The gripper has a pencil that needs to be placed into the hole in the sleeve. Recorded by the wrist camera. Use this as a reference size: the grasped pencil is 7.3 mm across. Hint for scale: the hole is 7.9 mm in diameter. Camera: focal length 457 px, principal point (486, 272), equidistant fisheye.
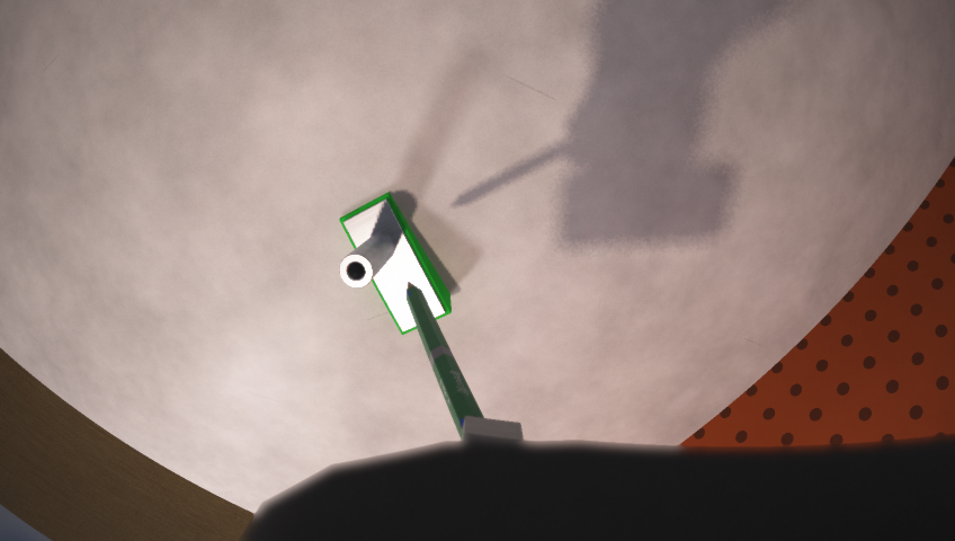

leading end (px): (408, 282)
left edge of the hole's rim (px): (347, 271)
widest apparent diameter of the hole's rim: 18 px
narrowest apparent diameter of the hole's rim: 17 px
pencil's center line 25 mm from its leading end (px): (418, 305)
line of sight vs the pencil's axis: 22°
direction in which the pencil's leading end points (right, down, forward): [-0.30, -0.33, 0.89]
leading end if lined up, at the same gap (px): (354, 272)
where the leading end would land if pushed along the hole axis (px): (409, 280)
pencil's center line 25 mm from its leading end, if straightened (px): (397, 300)
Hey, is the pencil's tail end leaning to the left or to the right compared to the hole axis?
right
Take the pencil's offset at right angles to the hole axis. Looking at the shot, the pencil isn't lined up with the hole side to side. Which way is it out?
Right
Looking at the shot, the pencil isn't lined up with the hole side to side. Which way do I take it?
Left
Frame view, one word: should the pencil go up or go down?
up
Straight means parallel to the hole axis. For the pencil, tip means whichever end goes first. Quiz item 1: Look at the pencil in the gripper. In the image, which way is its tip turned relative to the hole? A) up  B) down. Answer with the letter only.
A
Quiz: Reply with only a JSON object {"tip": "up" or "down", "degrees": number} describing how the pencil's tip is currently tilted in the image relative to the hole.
{"tip": "up", "degrees": 5}
